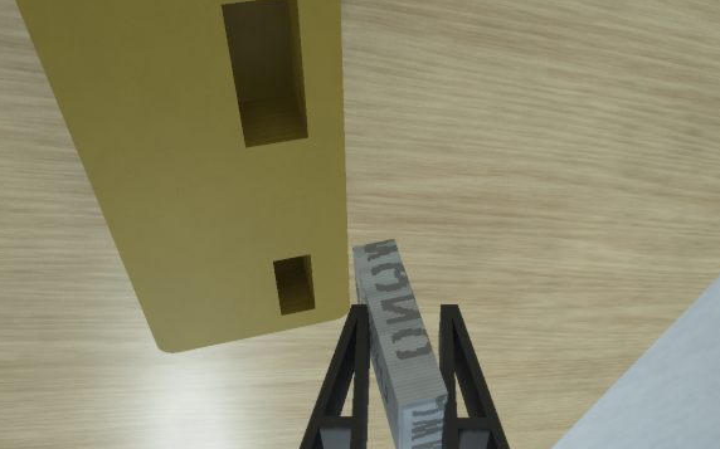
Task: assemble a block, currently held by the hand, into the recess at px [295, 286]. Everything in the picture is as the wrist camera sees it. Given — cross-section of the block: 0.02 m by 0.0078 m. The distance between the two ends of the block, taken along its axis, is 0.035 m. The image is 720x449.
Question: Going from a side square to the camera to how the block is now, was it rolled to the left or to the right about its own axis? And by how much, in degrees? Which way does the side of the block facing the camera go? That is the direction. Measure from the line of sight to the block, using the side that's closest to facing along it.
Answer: 9° right
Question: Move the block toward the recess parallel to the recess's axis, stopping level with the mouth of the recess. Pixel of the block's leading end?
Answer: (347, 195)
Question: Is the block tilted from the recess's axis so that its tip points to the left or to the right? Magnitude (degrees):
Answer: 1° right
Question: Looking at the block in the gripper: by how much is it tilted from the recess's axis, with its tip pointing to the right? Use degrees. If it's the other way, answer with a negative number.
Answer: 1
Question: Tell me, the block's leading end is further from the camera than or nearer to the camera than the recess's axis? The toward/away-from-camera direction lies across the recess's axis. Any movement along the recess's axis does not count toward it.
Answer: Nearer
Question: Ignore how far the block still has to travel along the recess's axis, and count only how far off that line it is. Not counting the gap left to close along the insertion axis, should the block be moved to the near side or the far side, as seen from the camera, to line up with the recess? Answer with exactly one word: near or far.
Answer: far
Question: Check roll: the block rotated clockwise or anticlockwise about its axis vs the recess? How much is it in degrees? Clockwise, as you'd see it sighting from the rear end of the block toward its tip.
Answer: 2° anticlockwise
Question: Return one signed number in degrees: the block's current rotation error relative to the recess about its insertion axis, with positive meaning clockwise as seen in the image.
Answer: -2
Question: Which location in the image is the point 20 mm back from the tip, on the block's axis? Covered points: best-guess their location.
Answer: (400, 359)
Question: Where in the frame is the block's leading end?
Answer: (374, 275)
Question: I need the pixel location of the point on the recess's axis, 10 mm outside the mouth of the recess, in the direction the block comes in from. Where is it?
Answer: (303, 319)
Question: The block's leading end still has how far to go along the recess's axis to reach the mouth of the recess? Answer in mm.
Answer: 22.7 mm
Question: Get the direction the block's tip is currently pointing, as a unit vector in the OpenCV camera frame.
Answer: [-0.23, -0.74, 0.63]
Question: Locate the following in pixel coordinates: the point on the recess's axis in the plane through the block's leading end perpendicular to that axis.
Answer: (314, 364)
